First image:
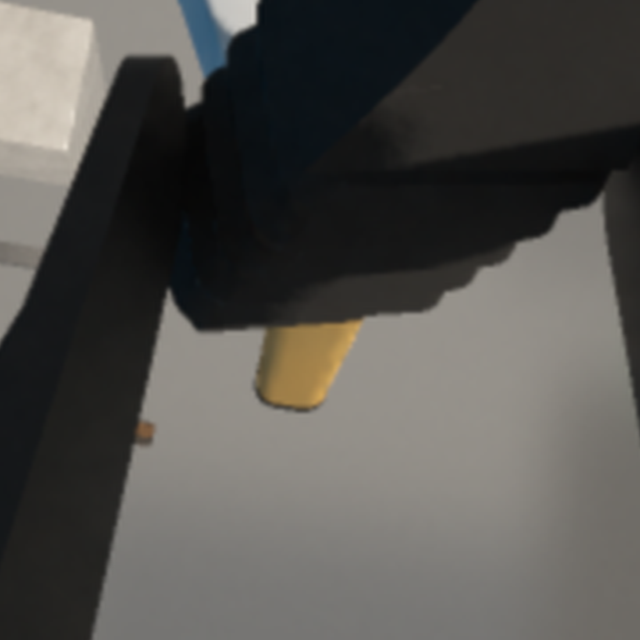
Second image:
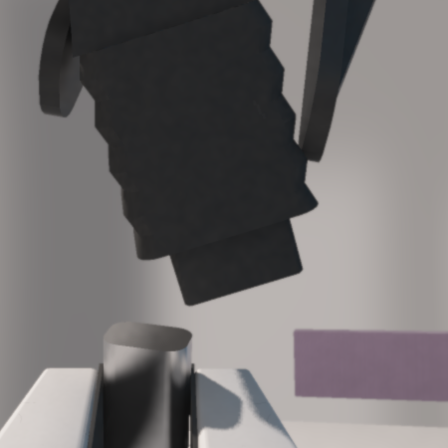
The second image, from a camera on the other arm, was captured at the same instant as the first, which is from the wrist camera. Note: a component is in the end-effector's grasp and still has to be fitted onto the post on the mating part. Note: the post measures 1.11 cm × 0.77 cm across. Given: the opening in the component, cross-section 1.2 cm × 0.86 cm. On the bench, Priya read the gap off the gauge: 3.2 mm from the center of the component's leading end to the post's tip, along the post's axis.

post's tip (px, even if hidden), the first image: (382, 109)
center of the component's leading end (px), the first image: (270, 256)
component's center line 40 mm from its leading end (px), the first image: (473, 61)
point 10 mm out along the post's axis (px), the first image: (396, 68)
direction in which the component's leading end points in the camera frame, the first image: [-0.43, 0.43, 0.79]
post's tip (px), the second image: (148, 336)
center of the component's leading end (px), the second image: (237, 272)
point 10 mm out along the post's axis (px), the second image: (149, 263)
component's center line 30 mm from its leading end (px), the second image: (180, 78)
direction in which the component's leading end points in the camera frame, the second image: [0.29, 0.91, 0.29]
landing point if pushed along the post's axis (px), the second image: (236, 293)
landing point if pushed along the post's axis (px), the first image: (269, 265)
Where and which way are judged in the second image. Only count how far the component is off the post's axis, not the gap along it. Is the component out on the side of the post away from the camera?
Yes
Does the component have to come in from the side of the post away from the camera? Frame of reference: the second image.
Yes
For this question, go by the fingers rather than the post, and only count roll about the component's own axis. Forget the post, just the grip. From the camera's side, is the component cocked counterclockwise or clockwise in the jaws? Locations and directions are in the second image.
counterclockwise
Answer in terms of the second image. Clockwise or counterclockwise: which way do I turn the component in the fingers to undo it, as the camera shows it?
clockwise
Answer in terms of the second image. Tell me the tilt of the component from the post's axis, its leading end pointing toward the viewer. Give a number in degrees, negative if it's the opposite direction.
-3
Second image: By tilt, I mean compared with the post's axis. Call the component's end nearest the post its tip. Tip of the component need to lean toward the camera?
Yes
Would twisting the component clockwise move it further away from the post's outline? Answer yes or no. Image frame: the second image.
No
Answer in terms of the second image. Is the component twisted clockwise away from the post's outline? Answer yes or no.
No
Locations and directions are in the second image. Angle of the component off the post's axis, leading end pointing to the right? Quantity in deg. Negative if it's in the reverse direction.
17
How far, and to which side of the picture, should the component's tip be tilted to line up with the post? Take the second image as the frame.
17° to the left
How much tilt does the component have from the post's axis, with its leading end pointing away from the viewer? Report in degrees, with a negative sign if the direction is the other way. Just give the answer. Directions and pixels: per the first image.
-8
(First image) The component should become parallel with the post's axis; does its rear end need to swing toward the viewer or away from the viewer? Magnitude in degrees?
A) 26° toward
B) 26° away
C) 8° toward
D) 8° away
C
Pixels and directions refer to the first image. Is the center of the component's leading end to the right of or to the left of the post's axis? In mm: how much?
left, 7 mm
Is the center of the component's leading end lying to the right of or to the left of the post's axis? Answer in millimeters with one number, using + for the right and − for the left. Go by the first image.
-7
